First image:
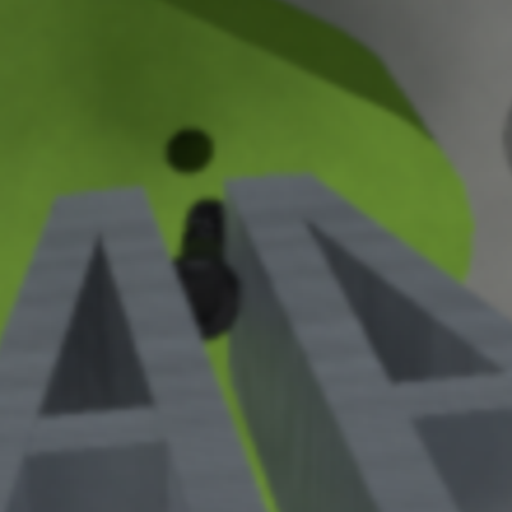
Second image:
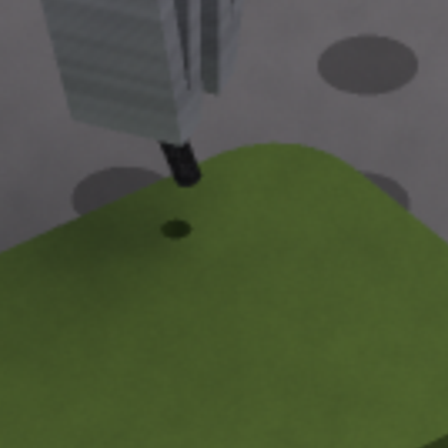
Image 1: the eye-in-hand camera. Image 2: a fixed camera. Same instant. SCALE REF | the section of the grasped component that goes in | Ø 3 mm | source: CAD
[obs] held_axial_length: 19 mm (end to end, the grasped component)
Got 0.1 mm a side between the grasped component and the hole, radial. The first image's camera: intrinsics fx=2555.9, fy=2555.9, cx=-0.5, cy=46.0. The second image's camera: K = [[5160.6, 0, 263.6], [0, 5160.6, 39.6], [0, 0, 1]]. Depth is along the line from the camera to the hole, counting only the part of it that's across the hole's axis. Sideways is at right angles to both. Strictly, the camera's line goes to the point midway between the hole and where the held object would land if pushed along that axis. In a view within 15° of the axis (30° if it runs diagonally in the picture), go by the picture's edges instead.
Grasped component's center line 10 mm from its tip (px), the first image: (203, 261)
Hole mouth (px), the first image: (189, 151)
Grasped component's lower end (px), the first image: (209, 220)
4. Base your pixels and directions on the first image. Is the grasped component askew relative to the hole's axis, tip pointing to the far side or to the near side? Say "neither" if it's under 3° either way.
Far side
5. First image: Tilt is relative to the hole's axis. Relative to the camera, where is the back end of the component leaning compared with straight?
Toward the camera
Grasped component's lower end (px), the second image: (188, 178)
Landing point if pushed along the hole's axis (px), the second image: (190, 232)
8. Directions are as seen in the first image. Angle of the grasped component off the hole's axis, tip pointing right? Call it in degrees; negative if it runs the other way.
7.0
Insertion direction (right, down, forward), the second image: [0.02, 0.81, 0.59]
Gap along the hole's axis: 7.1 mm
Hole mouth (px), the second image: (176, 229)
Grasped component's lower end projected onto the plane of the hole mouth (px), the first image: (190, 174)
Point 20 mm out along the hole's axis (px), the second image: (171, 76)
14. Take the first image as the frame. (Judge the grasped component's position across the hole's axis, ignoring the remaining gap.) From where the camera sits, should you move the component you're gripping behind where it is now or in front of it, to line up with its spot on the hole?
In front
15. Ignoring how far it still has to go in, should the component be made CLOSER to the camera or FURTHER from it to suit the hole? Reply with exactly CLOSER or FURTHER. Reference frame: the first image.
CLOSER
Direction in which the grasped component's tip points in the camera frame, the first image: [0.12, -0.17, 0.98]
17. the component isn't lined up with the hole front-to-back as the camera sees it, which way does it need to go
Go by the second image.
back, away from the camera
